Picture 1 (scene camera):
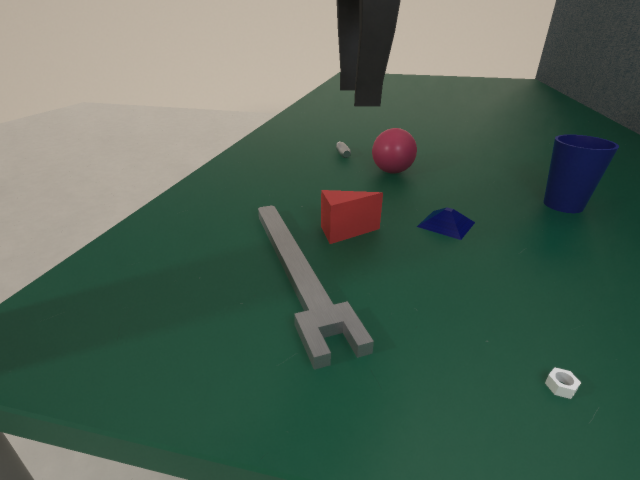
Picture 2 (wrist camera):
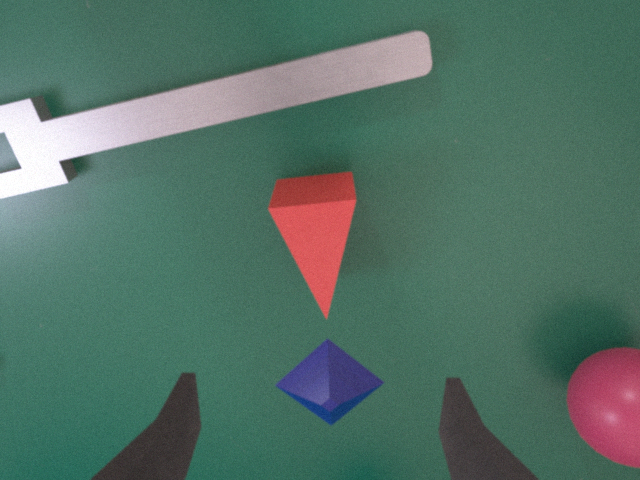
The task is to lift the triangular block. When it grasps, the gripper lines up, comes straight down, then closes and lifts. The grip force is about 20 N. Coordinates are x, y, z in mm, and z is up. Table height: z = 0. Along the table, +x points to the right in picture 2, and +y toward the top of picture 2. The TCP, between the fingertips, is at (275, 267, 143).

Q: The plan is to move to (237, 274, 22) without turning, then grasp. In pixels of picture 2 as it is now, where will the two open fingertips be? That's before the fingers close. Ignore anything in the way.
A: (180, 227) and (324, 230)

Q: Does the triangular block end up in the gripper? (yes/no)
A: no

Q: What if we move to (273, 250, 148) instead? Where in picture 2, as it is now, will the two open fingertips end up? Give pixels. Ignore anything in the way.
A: (194, 453) and (433, 458)

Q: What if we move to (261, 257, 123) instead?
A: (175, 381) and (388, 385)
